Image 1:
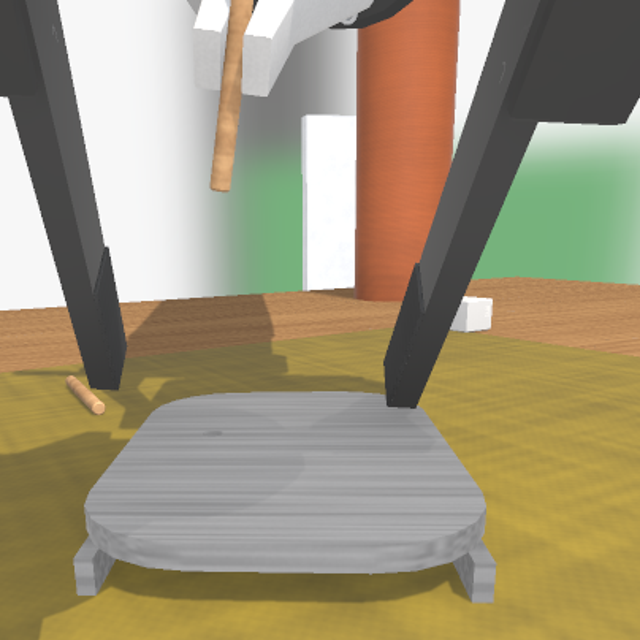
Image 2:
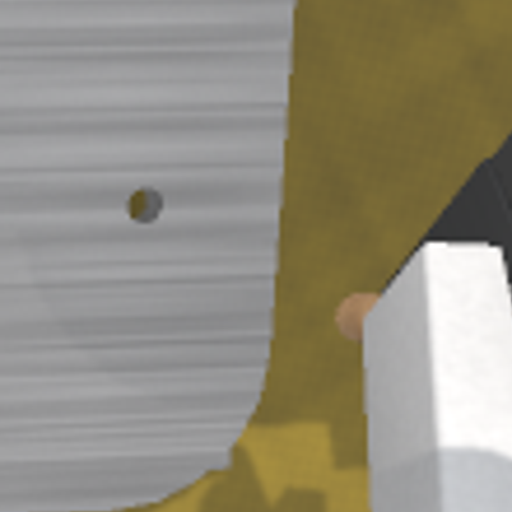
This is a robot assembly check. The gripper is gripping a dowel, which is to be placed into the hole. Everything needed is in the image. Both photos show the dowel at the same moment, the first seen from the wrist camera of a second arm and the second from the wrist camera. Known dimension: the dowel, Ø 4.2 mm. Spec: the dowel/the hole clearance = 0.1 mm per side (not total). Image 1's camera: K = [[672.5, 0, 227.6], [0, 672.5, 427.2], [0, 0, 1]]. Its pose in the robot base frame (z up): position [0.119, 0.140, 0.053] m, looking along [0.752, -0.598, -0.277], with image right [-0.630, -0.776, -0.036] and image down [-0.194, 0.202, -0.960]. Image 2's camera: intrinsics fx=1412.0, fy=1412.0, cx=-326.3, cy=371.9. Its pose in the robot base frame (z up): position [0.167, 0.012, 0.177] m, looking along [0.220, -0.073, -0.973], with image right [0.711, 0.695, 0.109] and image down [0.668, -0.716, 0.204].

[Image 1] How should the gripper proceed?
Tilt the dowel's back end 9° to the left and 7° further from the camera, pivoting on its tip. Move the dowel 3.5 mm to the left and 4.8 mm nearer to the camera. Then guide it straight in.
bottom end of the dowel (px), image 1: [219, 191]
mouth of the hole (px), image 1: [212, 433]
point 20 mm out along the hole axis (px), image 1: [208, 343]
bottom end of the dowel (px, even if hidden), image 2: [358, 316]
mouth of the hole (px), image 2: [145, 205]
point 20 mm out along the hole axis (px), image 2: [224, 222]
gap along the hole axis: 50.7 mm
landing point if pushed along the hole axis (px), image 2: [120, 248]
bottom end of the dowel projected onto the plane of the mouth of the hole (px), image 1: [228, 426]

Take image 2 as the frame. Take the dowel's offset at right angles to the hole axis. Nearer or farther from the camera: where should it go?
farther

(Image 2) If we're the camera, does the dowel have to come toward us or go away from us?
away from us

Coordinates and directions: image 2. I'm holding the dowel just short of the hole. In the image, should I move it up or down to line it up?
up

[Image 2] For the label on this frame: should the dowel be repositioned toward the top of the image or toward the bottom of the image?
Top
